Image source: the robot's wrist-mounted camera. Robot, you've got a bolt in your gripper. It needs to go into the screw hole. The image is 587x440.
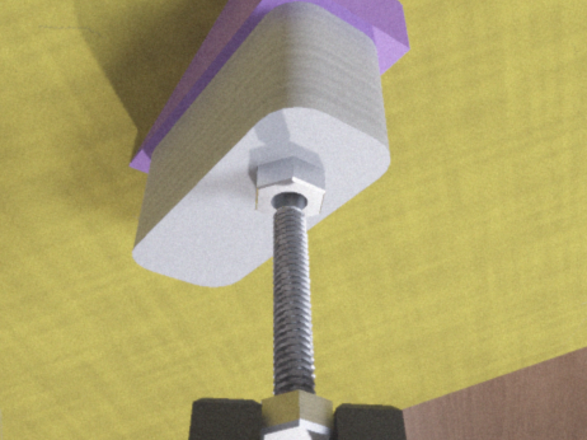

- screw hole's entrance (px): [289, 202]
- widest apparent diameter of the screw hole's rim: 38 px
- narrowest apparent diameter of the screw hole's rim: 21 px
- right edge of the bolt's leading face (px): [305, 216]
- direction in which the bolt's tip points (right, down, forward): [-0.03, -0.65, 0.76]
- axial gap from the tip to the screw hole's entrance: 5 mm
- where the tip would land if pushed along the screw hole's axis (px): [289, 194]
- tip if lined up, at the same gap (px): [289, 224]
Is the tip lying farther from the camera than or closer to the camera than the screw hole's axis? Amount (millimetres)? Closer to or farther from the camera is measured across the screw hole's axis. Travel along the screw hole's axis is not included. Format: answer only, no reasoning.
3 mm closer
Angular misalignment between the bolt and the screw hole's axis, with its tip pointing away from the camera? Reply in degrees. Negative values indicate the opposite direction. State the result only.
11
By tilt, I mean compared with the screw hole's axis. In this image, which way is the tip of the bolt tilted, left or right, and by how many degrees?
Left, 2 degrees
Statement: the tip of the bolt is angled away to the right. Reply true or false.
false
